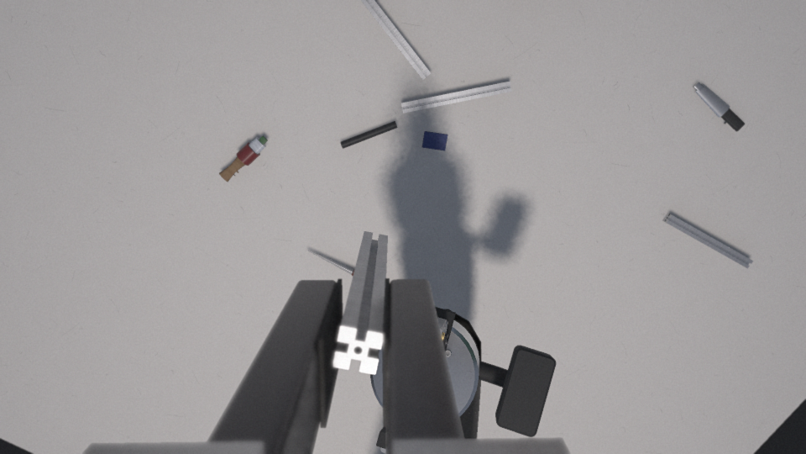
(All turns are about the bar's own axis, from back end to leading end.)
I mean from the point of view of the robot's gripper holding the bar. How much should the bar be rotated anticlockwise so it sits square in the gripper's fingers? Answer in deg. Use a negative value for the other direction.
12
